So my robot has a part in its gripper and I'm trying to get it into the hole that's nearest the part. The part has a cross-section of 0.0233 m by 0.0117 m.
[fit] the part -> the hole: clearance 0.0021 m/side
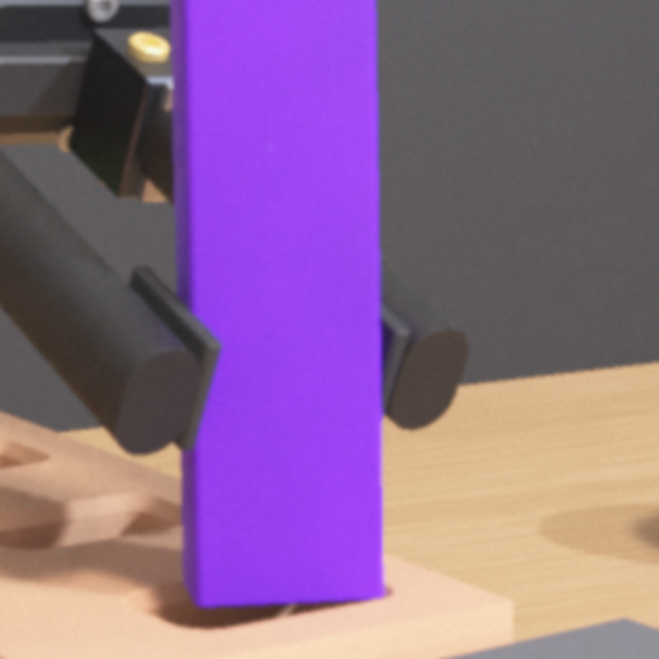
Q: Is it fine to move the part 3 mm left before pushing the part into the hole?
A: No. Turn the part 24° counterclockwise, as seen from its top. Then make that move, and push it straight in.
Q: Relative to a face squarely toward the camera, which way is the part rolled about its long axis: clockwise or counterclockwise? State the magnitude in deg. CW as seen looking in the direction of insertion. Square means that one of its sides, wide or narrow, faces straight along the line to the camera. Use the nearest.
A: counterclockwise, 10°
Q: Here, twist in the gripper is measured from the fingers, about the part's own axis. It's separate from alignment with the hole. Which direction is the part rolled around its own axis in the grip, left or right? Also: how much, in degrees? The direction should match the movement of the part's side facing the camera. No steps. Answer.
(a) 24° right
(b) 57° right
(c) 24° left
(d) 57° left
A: c
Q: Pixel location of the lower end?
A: (282, 590)
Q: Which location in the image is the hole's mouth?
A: (258, 594)
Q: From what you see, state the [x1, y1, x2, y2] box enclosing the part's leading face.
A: [181, 573, 385, 607]
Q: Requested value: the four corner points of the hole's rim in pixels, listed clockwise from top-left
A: (129, 596), (312, 563), (387, 592), (199, 628)
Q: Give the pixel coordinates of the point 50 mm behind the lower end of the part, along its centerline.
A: (274, 190)
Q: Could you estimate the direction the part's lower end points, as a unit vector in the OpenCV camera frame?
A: [0.03, 0.99, 0.10]
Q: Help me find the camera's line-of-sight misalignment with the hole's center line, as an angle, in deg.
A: 74°
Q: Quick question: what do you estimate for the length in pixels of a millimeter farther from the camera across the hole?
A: 2.3
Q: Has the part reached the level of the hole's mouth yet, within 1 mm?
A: yes
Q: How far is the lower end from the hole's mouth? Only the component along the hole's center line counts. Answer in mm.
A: 0 mm
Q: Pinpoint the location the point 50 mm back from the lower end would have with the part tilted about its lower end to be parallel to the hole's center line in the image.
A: (274, 190)
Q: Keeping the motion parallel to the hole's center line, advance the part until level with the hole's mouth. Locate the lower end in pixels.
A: (282, 591)
